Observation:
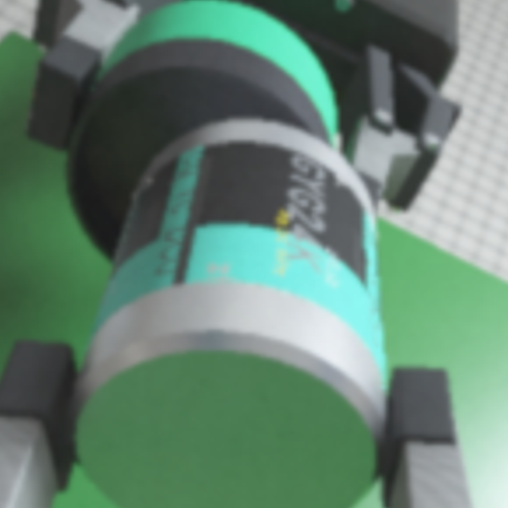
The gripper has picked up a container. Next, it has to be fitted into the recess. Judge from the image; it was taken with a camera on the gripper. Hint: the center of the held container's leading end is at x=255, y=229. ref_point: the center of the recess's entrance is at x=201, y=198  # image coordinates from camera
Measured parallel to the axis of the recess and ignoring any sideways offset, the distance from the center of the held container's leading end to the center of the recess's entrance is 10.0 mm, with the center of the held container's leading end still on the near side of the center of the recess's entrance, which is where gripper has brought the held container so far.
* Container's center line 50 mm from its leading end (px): x=236, y=387
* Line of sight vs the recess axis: 33°
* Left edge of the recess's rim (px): x=72, y=172
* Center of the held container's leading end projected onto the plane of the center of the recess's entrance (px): x=258, y=204
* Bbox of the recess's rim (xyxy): [73, 74, 326, 298]
